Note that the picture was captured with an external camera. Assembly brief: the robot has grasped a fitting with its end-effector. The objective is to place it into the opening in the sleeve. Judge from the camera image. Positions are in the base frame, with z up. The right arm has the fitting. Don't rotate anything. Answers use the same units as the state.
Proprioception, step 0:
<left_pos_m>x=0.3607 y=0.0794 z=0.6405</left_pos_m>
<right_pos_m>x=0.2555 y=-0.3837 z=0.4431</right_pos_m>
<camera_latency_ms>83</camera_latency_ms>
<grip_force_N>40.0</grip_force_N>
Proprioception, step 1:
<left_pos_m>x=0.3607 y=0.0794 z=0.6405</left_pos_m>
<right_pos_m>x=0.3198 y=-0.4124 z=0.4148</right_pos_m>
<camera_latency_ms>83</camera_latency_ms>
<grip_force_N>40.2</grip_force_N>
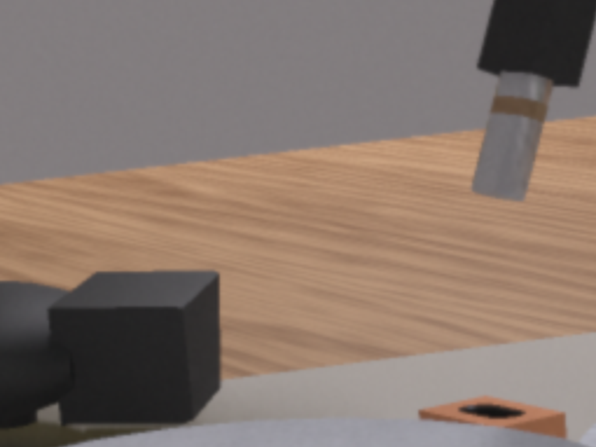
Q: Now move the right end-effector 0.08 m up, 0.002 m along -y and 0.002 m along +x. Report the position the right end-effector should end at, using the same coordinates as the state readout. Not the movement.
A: x=0.3218 y=-0.4144 z=0.4948
